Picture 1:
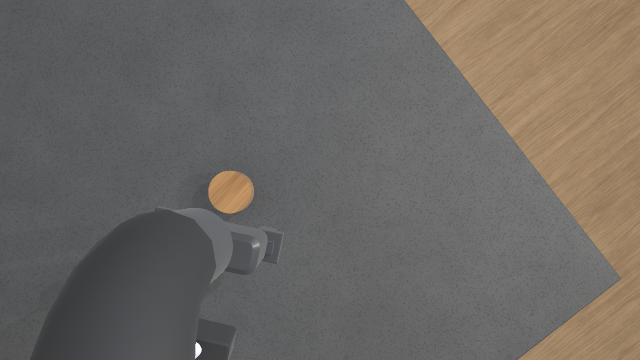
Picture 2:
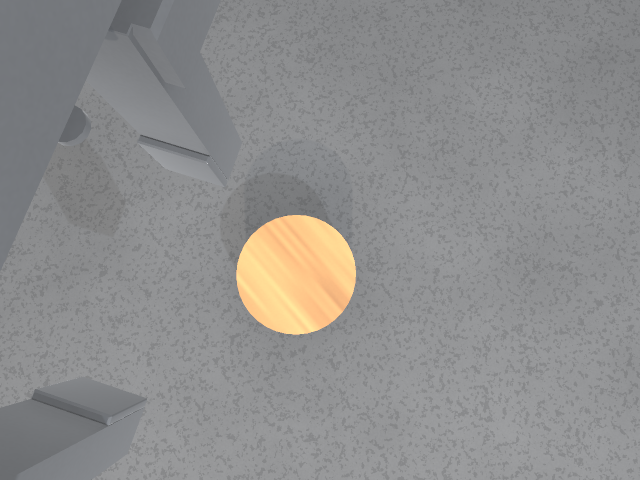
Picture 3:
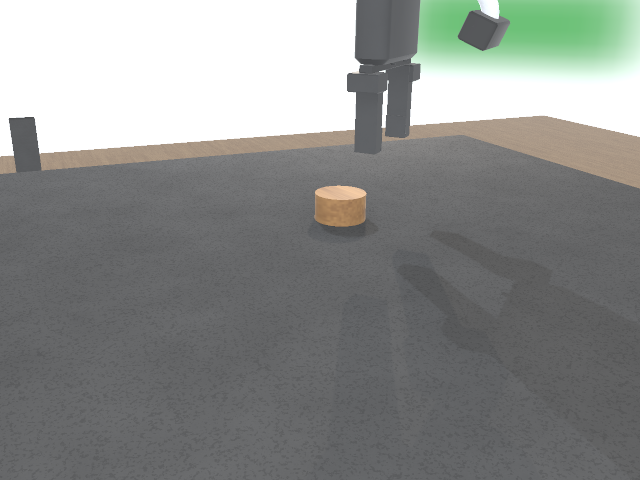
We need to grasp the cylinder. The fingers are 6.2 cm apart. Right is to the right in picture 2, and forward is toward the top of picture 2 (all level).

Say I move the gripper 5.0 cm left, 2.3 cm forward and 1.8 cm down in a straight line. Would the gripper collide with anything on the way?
No
